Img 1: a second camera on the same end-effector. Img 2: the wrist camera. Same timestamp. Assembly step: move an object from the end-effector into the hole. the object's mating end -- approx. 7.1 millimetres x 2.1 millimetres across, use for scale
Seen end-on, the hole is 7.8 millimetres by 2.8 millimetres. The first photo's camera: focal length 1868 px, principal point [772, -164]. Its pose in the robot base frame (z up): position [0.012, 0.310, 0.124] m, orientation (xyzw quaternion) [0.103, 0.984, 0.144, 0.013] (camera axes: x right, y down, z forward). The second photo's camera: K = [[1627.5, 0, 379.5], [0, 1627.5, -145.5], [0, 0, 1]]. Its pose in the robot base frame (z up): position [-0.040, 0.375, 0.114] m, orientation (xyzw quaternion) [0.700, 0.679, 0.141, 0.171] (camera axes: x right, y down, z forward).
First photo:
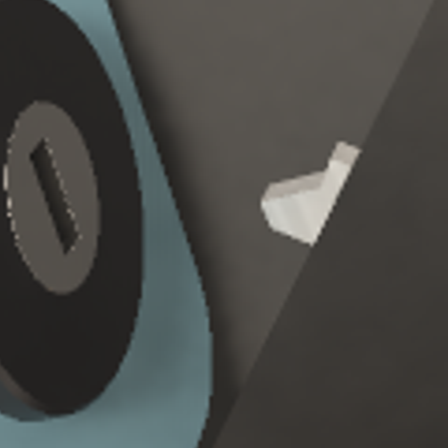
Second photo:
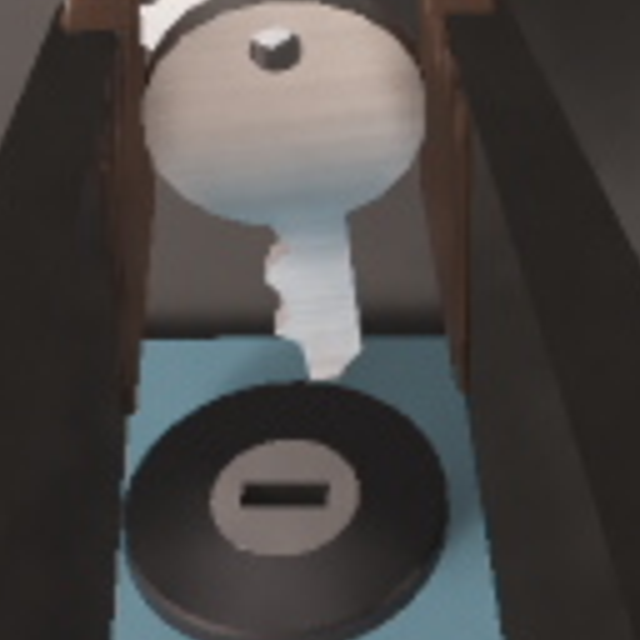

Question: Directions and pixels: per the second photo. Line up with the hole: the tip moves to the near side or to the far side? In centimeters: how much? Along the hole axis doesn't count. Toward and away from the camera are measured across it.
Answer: 0.00 cm

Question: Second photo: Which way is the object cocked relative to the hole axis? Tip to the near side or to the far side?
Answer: far side

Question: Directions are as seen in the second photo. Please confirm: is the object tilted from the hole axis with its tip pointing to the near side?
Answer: no

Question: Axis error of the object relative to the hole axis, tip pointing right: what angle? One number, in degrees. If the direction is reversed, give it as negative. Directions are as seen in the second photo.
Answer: 3

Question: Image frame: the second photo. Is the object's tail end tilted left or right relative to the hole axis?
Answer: left

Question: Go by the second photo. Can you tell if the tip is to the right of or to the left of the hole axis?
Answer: right

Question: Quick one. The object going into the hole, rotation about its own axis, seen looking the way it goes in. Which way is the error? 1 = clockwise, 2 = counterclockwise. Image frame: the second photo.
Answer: 2

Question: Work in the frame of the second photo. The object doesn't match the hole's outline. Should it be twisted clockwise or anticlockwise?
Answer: clockwise
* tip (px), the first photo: [270, 206]
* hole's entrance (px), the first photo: [54, 196]
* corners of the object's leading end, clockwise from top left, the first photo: [269, 185], [280, 210], [271, 228], [260, 202]
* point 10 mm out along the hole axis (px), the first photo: [194, 169]
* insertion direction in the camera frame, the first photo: [-0.98, 0.20, 0.06]
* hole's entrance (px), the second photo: [284, 495]
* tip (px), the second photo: [322, 369]
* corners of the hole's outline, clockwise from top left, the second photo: [242, 483], [329, 483], [327, 508], [239, 508]
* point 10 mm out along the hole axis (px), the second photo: [277, 410]
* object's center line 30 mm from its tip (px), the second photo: [283, 93]
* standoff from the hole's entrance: 1.40 cm
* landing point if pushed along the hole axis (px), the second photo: [330, 490]
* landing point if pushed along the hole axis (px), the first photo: [75, 244]

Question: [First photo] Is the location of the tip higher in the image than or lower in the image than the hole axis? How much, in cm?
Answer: lower, 0.35 cm
